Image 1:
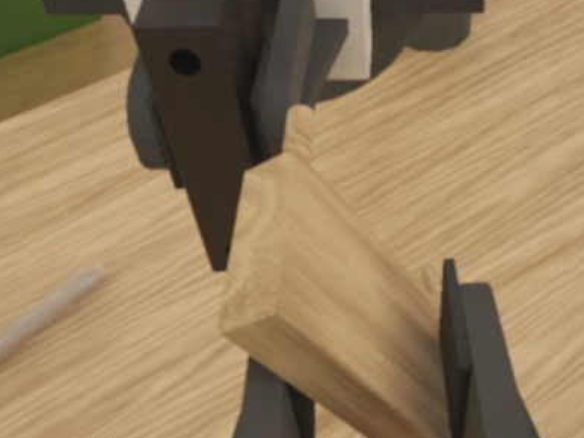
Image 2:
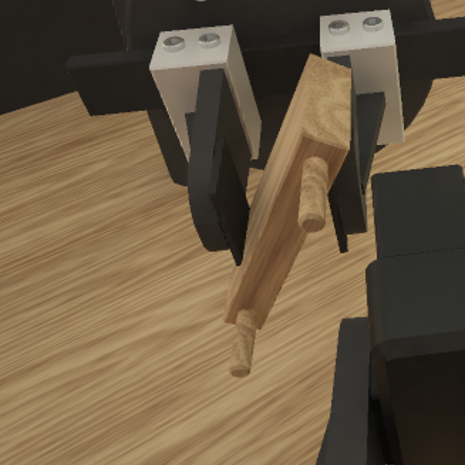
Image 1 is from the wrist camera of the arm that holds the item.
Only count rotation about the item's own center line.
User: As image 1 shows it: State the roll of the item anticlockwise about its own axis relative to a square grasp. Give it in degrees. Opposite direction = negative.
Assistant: +29

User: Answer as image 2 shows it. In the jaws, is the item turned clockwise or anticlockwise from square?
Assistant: clockwise

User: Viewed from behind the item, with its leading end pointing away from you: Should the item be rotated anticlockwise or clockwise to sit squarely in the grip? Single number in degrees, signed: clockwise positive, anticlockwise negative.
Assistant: +29

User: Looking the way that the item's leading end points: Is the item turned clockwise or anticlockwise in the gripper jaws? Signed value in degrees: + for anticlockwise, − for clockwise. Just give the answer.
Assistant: +29

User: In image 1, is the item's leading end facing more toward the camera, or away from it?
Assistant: away
